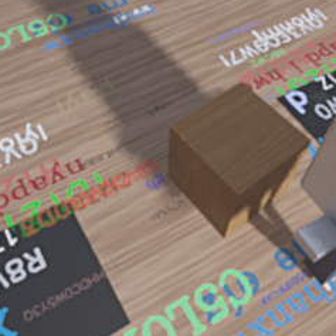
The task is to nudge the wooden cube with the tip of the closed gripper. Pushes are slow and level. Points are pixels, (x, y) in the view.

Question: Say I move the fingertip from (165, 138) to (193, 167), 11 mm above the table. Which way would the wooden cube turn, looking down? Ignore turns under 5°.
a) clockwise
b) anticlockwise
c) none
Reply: b
